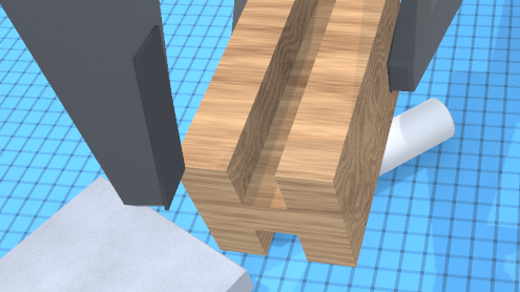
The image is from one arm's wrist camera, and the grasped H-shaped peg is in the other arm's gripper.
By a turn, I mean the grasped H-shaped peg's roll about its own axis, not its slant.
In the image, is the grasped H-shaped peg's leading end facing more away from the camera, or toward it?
toward

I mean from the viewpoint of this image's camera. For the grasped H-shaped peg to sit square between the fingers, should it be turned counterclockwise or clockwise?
clockwise

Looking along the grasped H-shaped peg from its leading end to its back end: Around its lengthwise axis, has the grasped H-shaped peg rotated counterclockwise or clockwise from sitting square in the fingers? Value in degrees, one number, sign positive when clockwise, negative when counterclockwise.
-2

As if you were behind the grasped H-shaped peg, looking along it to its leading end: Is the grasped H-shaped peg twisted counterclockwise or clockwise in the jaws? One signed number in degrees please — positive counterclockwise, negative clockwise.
-2
